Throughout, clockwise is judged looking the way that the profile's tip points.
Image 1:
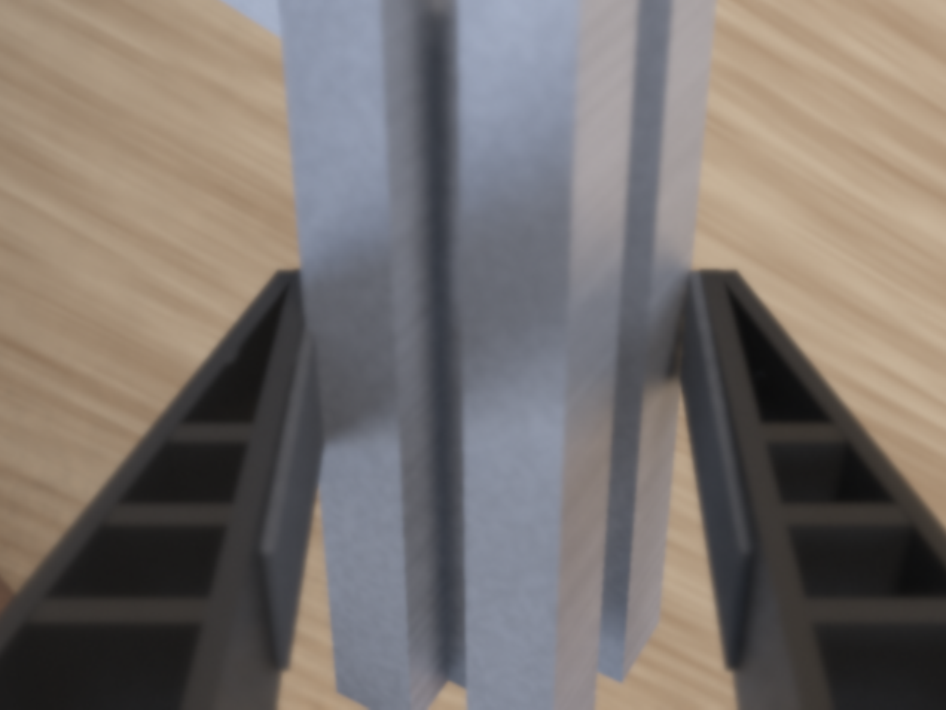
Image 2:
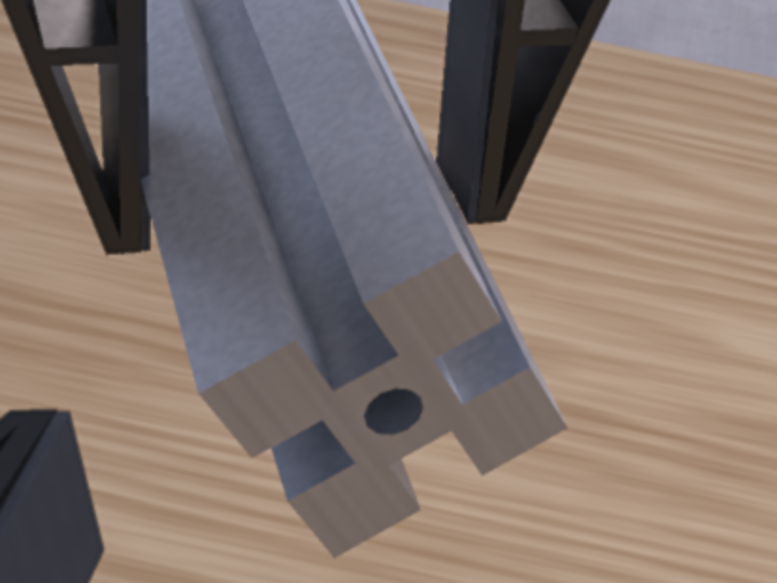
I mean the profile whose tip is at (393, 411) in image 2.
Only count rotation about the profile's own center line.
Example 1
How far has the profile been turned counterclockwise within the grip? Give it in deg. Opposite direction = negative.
-30
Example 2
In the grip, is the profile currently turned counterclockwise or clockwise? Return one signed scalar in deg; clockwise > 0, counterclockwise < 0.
30
